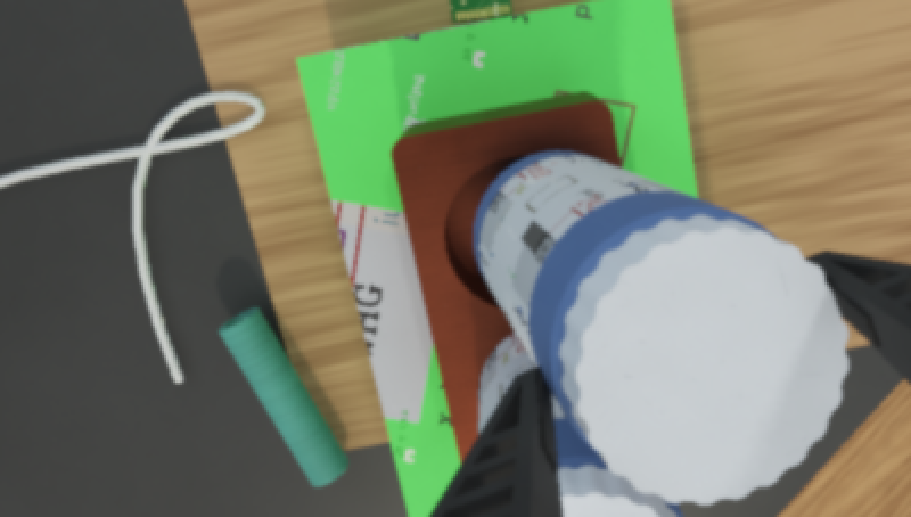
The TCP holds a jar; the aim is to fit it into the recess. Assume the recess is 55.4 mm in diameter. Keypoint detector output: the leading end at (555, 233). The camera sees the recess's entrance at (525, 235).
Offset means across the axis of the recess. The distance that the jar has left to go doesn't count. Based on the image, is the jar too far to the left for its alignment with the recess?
No

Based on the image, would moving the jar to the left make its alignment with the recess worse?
No

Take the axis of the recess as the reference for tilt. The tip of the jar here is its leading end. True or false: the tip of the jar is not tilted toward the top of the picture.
True

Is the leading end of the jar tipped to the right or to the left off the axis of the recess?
Left

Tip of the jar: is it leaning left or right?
Left.

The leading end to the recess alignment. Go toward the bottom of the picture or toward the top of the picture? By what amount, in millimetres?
4.6 mm down

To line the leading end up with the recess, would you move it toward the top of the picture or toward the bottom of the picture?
Down
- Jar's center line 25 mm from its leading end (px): (574, 249)
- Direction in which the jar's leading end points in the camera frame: [-0.18, -0.17, 0.97]
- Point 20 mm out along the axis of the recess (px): (527, 251)
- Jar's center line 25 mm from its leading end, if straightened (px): (561, 255)
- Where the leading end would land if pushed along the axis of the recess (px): (552, 222)
